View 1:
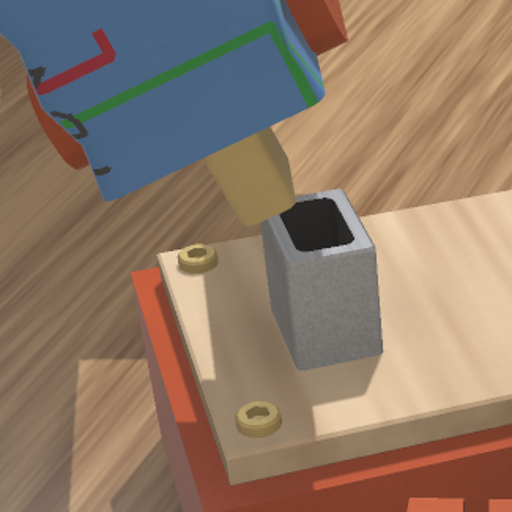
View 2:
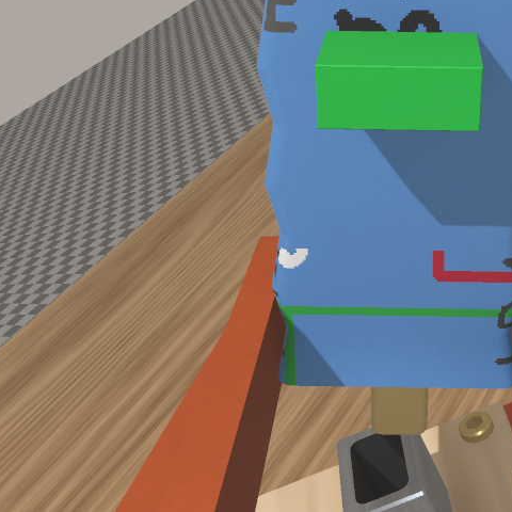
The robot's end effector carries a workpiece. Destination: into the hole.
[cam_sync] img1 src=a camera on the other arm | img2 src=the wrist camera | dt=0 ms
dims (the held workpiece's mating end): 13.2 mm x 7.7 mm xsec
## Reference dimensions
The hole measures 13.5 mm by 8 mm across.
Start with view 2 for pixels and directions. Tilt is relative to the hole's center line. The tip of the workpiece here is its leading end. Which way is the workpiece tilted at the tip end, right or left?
Left
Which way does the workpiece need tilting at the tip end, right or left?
Right
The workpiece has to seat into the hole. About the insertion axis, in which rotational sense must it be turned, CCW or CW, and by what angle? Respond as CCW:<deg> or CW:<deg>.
CCW:8
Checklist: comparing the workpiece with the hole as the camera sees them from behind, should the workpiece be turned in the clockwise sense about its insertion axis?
No
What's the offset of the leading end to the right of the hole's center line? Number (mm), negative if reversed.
6.6
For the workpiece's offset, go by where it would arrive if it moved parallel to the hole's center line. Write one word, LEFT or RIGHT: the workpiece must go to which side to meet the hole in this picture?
LEFT
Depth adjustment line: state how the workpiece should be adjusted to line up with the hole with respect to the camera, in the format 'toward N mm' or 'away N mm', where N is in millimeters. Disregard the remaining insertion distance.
toward 0.8 mm
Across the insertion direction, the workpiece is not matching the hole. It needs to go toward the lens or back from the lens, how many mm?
Toward the lens, 0.8 mm.
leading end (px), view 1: [267, 193]
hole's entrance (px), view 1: [315, 224]
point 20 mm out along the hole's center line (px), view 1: [301, 85]
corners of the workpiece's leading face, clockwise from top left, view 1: [239, 182], [288, 158], [296, 205], [245, 229]
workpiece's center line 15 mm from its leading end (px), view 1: [211, 98]
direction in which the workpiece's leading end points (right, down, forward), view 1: [0.37, 0.67, 0.65]
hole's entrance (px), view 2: [378, 463]
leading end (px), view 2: [400, 405]
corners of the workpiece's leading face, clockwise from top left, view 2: [376, 377], [425, 378], [425, 435], [372, 434]
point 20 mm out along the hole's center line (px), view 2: [323, 360]
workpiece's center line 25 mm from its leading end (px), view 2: [401, 253]
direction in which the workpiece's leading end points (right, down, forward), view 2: [-0.02, 0.88, 0.47]
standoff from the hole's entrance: 6.8 mm
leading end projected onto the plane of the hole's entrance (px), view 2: [416, 439]
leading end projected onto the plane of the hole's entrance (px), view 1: [272, 239]
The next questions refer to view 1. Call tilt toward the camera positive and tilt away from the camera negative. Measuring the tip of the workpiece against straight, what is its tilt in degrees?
-2°
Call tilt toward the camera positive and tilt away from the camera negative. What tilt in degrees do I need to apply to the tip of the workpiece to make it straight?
+2°
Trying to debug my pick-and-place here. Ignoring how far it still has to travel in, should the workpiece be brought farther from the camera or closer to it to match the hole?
Farther
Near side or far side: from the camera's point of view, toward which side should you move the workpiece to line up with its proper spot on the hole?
Far side
